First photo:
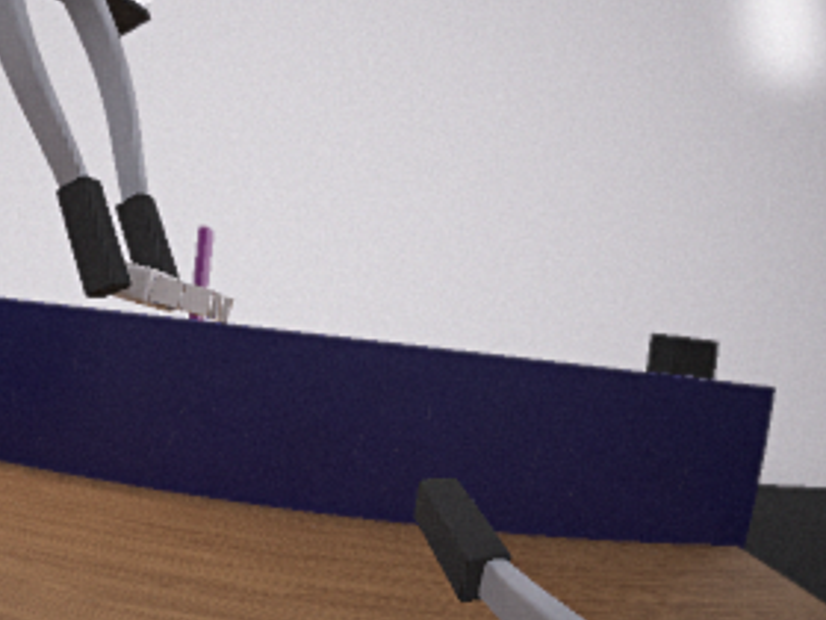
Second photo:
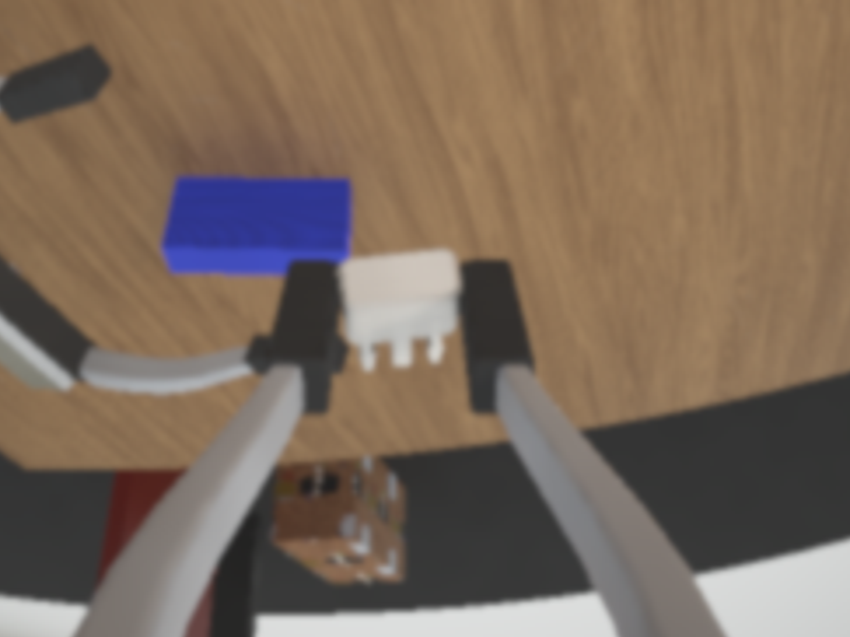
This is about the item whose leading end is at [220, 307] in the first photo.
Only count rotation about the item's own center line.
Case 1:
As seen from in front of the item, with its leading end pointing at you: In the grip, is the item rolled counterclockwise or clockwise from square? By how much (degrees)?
clockwise, 7°
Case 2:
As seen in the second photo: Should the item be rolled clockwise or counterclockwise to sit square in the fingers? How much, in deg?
clockwise, 7°
